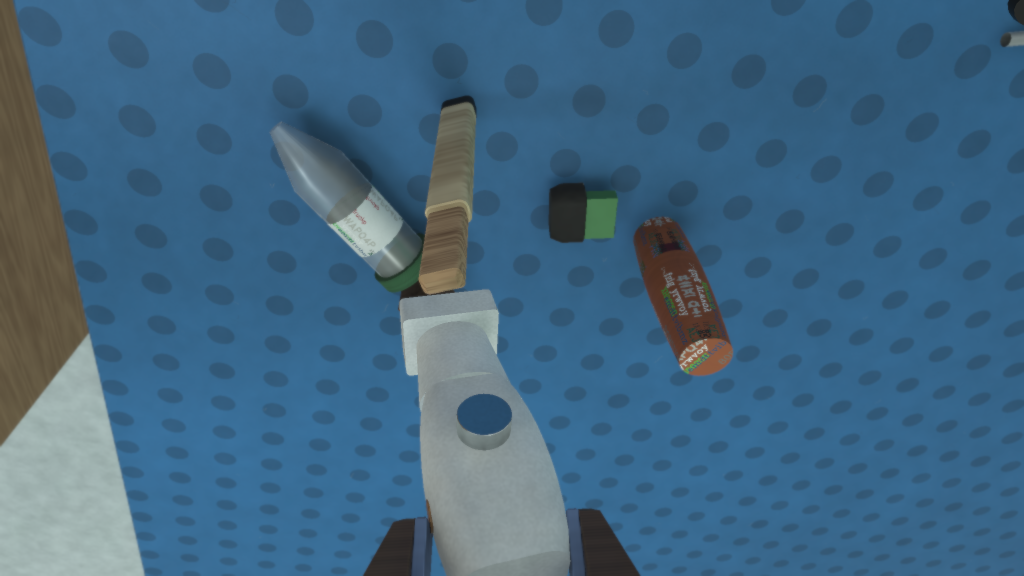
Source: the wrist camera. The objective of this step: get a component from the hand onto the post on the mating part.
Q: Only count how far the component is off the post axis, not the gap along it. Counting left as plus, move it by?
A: 2.2 mm

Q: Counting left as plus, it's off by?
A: -2.2 mm

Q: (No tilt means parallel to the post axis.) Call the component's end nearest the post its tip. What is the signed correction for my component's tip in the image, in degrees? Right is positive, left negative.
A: 12.3°

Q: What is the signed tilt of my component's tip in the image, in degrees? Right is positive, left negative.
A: -12.3°

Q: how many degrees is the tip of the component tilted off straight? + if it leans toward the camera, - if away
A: -4.6°

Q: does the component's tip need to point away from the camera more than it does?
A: no

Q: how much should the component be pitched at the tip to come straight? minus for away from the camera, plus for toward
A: +4.6°

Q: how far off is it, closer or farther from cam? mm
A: farther, 1.1 mm

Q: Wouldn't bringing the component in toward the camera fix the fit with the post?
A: Yes

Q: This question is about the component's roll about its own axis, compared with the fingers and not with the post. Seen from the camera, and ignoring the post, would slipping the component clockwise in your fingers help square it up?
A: No

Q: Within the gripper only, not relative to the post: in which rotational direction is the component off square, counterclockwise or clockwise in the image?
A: Clockwise

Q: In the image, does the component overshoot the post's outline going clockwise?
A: Yes.

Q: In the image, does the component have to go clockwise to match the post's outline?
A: No.

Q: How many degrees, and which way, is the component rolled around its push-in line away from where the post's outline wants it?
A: 17.5° clockwise.
